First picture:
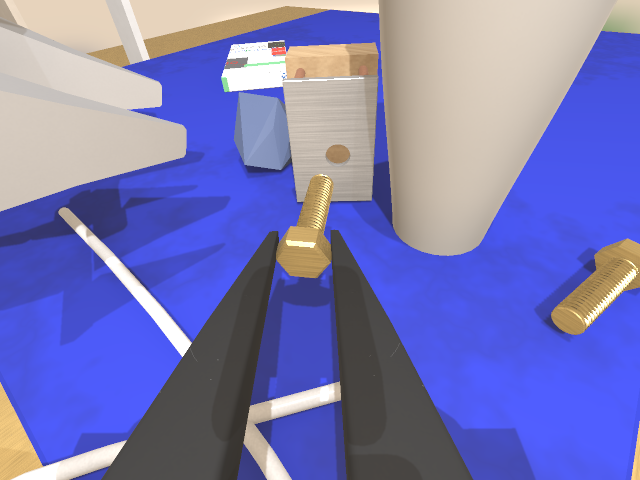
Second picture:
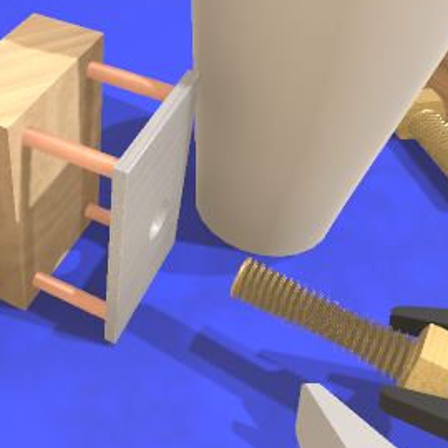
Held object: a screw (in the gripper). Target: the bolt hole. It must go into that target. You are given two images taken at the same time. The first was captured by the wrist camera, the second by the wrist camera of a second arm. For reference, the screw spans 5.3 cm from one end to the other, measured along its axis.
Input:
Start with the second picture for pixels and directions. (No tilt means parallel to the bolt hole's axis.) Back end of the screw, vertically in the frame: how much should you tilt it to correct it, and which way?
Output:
4°, up
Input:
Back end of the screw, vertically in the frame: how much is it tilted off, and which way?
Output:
4°, down
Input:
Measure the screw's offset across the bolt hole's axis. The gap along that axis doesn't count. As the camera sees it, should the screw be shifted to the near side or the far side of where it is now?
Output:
the far side
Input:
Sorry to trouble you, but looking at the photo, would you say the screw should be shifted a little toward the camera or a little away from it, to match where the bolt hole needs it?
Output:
away
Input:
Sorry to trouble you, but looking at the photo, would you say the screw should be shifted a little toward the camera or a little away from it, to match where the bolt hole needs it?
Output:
away
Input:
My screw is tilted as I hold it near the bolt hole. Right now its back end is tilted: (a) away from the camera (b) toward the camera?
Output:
b
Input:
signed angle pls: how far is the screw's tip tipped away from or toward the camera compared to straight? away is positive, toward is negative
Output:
+4°
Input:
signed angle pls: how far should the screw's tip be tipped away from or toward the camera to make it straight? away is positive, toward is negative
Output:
-4°
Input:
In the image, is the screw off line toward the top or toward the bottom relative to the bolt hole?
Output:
Toward the bottom
